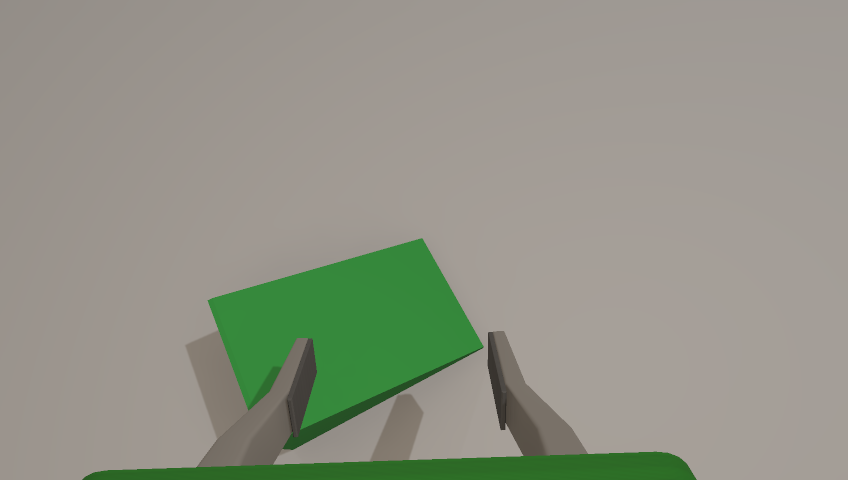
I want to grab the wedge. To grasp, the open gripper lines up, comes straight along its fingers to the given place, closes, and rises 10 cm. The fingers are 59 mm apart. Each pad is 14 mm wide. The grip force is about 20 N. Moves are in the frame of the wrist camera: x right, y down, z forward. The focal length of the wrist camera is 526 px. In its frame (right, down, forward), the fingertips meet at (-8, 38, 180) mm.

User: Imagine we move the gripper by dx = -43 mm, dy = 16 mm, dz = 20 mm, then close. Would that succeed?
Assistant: No

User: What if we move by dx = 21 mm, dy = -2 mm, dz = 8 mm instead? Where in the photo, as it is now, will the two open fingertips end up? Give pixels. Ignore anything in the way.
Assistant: (379, 344) and (545, 338)

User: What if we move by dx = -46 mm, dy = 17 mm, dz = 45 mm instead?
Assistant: (228, 372) and (366, 367)

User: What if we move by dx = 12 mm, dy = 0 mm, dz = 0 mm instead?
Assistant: (349, 355) and (521, 349)

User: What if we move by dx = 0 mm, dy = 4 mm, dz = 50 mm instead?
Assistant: (338, 339) and (473, 334)

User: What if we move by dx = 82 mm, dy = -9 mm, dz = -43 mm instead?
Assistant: (597, 356) and (825, 348)

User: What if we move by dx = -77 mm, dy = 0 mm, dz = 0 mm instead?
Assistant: (88, 355) and (260, 349)

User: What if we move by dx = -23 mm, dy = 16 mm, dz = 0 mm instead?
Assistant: (248, 401) and (421, 395)

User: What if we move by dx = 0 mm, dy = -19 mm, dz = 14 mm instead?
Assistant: (322, 294) and (483, 288)
